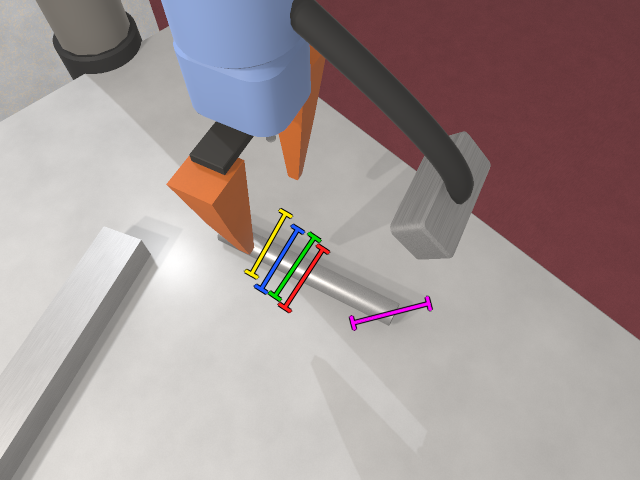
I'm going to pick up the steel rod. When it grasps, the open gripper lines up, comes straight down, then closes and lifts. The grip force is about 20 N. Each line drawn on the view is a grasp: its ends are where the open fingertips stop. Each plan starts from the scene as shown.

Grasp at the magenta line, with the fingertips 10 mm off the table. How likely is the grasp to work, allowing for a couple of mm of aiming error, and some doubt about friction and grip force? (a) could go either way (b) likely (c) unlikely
c

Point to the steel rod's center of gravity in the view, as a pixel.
(305, 270)

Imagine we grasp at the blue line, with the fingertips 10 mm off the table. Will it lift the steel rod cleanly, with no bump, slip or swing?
Yes

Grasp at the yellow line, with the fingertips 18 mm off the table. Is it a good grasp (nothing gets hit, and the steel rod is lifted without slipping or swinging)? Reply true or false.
false
